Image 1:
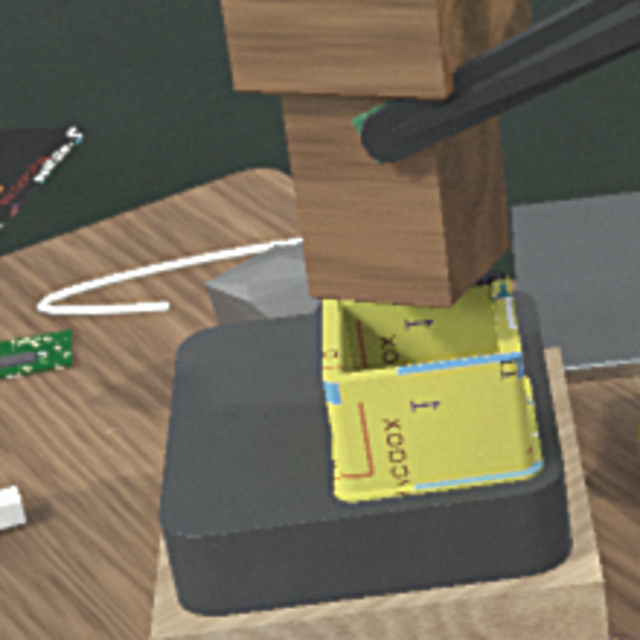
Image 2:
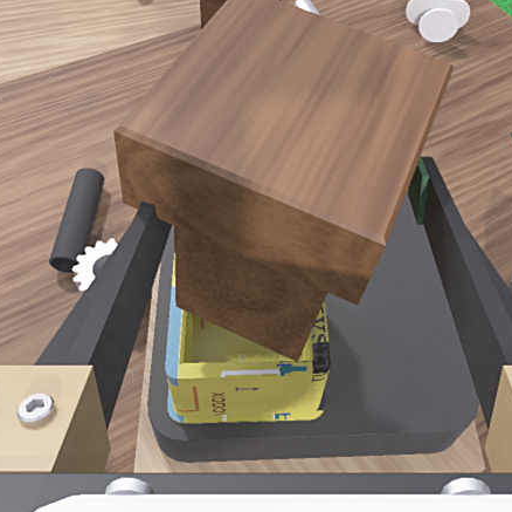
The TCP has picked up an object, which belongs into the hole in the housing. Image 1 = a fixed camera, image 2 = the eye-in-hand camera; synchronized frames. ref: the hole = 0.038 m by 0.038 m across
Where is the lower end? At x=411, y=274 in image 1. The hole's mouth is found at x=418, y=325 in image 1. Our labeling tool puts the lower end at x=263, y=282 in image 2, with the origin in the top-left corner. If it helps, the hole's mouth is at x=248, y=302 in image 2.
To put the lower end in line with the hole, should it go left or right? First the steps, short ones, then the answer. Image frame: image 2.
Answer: Lower end at x=263, y=282, hole at x=248, y=302
Gap along the axis ≈ 11.9 mm
Pushed straight in, it lands at x=262, y=301
Its miss has a component of 13.5 px right
Scale that way ≈ 3.22 px/mm
Offset = 13.5 / 3.22 = 4.2 mm
So: left
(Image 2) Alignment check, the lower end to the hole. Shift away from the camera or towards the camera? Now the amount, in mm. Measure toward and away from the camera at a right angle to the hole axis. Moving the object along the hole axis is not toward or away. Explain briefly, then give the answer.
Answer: Image 2: lower end at x=263, y=282, hole at x=248, y=302
Image 1: lower end at x=411, y=274, hole at x=418, y=325
Let g be the gap along the axis, d the offset away from image 2's camera, and s the offset to the right in image 2
s ≈ 4.2 mm
In image 2 it looks 5.9 mm out along the axis: 0.48 g + 0.88 d - 0.02 s = 5.9
In image 1 it looks 12.5 mm out along the axis: 0.89 g + 0.04 d + 0.45 s = 12.5
Solving: g = 11.9 mm, d = 0.3 mm
So: towards, 0.3 mm
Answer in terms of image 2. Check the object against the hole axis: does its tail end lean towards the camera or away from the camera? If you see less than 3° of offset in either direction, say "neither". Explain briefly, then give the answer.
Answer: Lower end at x=263, y=282
50 mm back along its center line: x=284, y=177
If it were straight, that would be at x=270, y=172
The difference has a component of 3.5 px towards the camera
At about 3.27 px/mm, that's 3.5 / 3.27 = 1.1 mm
Its tail end leans asin(1.1 / 50) = 1° that way, so its lower end points away from the camera
So: neither
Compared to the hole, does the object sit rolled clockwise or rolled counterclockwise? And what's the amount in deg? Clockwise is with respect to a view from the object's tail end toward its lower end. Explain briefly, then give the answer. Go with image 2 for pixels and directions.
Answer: Across its lower end, its midline runs from x=209, y=258 to x=318, y=306
Matched to the hole, that would run from x=202, y=280 to x=322, y=283
So it's rolled about 25° clockwise
So: clockwise, 25°
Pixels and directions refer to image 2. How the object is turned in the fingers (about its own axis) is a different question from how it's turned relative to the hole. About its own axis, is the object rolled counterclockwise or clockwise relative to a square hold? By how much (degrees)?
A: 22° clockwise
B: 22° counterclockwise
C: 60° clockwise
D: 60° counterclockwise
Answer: A
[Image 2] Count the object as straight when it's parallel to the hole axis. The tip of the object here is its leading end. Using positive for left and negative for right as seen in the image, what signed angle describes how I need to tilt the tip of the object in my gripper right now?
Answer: -4°
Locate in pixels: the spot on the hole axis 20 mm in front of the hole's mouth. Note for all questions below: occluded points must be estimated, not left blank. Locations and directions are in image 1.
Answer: x=408, y=251
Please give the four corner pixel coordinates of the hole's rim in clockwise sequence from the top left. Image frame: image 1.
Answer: x=341, y=301, x=490, y=281, x=500, y=351, x=343, y=372
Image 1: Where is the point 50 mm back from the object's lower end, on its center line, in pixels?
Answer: x=388, y=74
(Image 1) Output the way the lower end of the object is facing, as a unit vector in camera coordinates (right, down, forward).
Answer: [0.10, 0.85, 0.52]
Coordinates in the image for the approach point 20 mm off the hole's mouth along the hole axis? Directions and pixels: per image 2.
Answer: x=249, y=268
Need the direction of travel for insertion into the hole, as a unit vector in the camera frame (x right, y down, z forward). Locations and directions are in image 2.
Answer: [-0.08, 0.63, 0.77]
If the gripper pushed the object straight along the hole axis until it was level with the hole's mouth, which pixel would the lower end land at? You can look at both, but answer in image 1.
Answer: x=417, y=317
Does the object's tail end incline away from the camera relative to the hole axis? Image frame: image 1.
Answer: yes
